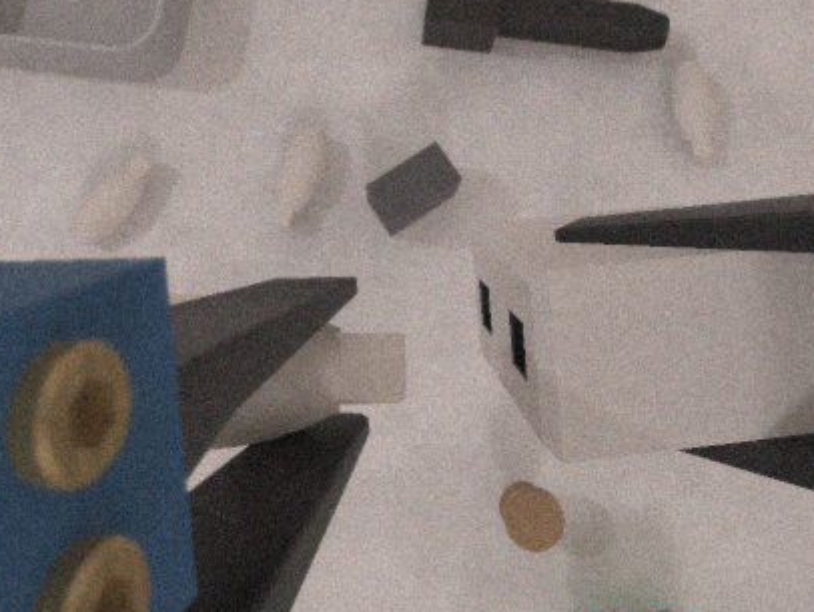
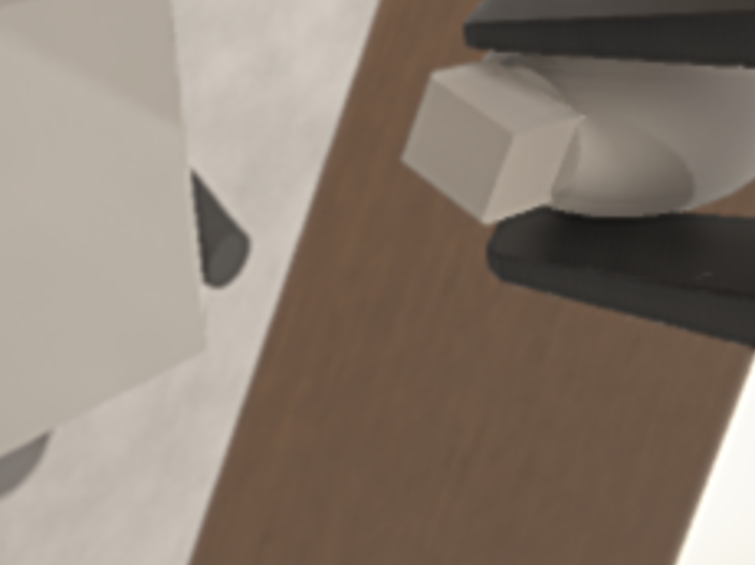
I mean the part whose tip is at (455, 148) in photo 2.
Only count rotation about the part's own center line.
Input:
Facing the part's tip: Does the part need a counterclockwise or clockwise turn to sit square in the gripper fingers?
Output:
Counterclockwise
